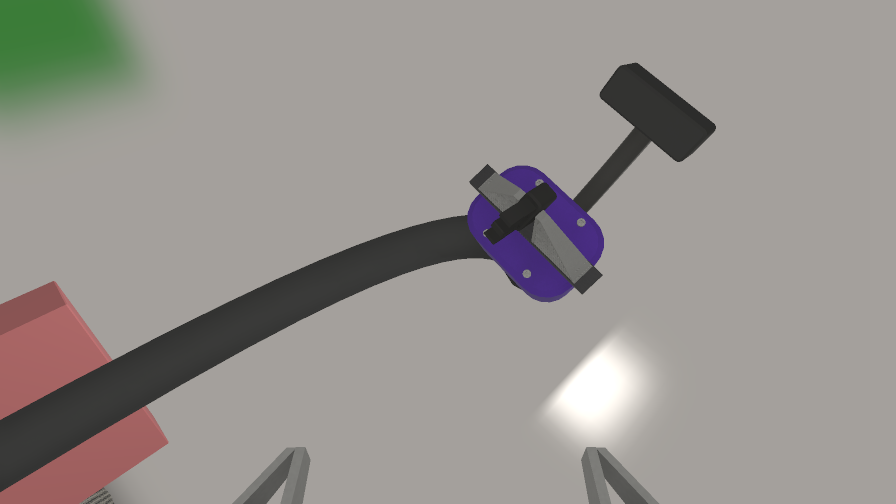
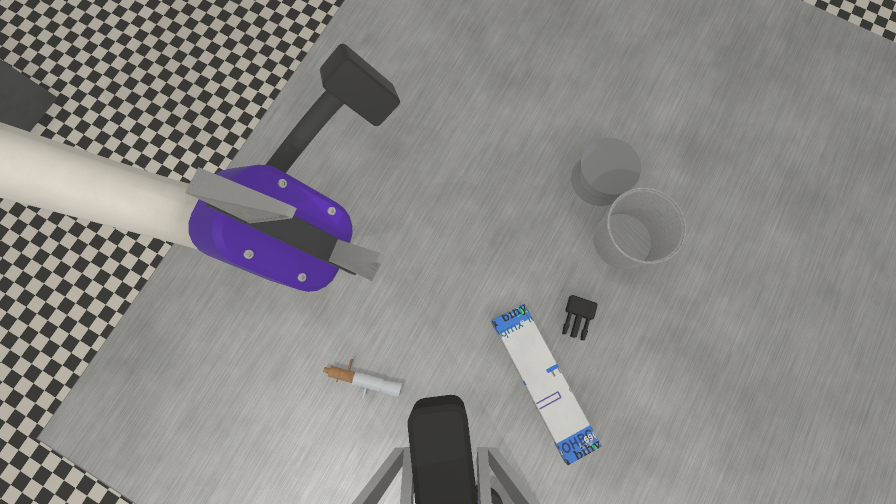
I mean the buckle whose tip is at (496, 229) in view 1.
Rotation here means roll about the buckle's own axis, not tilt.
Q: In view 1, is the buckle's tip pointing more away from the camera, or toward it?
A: Toward
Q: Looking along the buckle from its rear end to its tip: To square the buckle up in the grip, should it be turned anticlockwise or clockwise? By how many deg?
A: Clockwise, 6.7 degrees
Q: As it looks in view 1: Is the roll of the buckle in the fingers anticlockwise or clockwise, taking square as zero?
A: Clockwise
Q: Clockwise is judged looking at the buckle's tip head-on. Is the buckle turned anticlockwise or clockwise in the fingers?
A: Clockwise
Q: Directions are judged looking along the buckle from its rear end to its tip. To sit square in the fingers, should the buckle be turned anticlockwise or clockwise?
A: Clockwise
